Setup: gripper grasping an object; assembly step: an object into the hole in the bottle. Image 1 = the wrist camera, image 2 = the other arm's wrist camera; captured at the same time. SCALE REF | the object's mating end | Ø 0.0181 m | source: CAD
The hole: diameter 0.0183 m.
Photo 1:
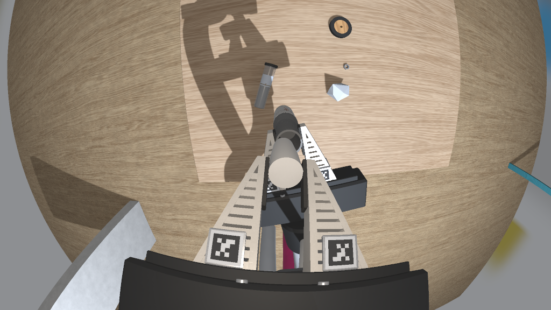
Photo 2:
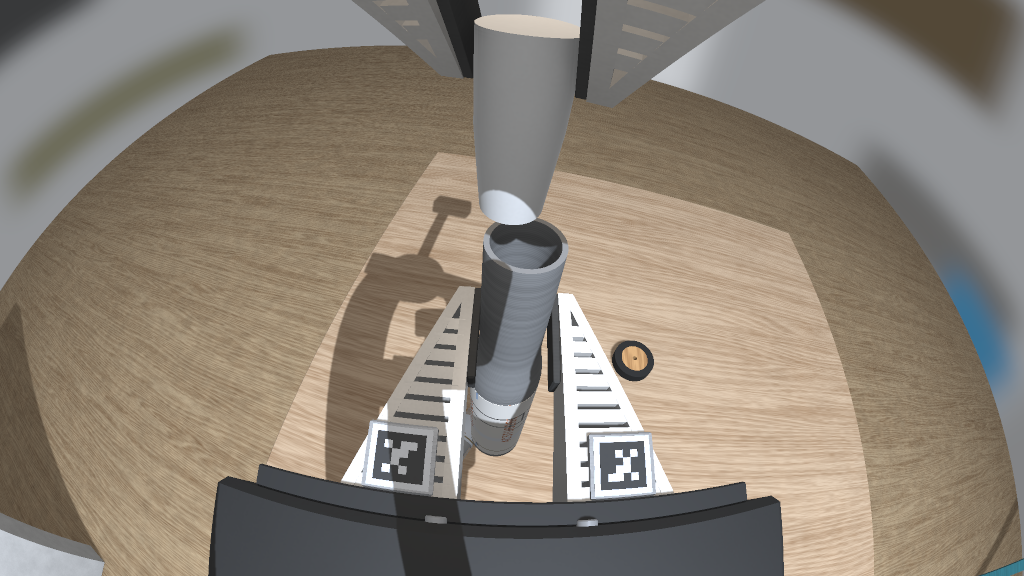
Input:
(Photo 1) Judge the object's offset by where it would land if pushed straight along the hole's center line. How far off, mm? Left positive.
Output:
5 mm
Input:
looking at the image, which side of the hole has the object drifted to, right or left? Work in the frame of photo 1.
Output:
left
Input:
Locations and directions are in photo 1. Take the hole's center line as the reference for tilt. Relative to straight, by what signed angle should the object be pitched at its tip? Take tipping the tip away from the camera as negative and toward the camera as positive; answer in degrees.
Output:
-2.6°
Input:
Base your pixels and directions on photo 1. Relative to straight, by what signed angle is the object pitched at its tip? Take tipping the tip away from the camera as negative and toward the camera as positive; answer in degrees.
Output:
+2.6°
